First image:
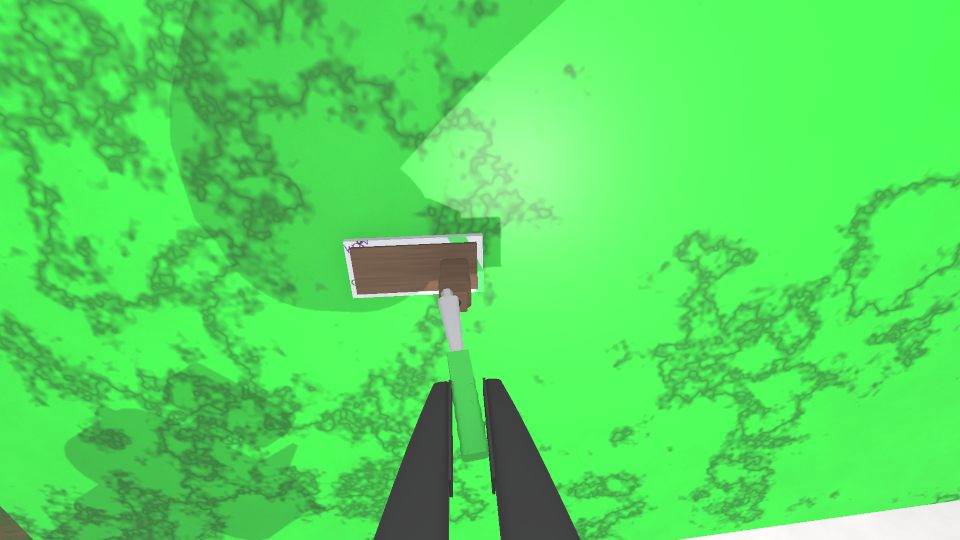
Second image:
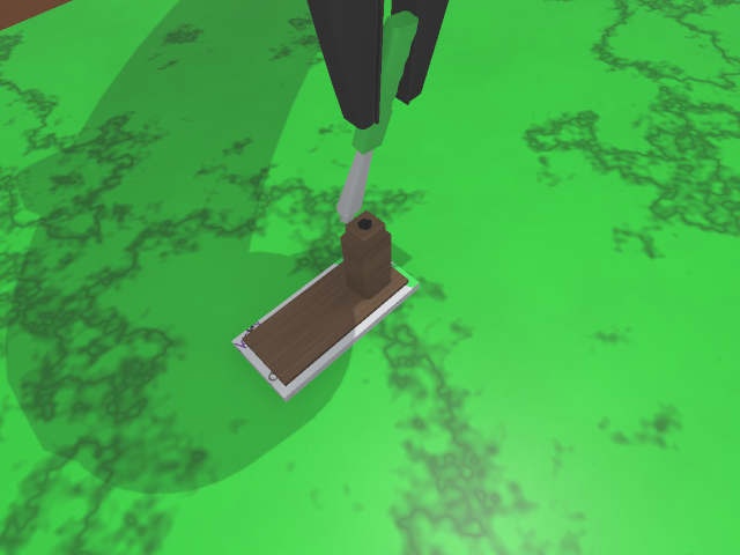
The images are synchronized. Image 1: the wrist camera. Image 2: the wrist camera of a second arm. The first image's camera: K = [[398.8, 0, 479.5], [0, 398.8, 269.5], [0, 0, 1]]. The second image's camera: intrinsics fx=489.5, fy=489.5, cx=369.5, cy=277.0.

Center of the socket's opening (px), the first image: (455,303)
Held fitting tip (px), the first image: (446,292)
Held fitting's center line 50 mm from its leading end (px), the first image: (464,390)
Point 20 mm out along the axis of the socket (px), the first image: (455,328)
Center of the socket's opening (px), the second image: (365,224)
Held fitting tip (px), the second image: (345,218)
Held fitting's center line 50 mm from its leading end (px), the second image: (379,101)
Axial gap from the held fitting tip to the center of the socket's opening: 1 mm
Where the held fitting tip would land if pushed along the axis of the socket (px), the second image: (346,220)
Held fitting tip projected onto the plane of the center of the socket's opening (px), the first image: (446,291)
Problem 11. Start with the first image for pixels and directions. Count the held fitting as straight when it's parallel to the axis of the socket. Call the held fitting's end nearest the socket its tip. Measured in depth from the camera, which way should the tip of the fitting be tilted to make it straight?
Away from the camera
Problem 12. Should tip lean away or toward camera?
away
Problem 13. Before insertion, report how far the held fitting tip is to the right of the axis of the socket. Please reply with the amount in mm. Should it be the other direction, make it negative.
-4
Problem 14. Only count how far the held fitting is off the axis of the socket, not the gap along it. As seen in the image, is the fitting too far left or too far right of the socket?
Too far left
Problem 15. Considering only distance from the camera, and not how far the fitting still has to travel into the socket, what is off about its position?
It is too close to the camera
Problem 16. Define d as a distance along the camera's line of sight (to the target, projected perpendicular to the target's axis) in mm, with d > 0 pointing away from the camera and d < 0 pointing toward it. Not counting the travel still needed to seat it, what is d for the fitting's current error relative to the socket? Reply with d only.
-6
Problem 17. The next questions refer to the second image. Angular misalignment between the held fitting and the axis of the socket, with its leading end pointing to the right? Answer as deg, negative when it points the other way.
-14
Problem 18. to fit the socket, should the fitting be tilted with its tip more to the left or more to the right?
right
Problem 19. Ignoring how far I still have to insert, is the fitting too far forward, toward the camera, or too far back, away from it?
It's too far back.
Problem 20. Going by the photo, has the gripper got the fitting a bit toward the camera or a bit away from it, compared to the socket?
A bit away from the camera, 3 mm.
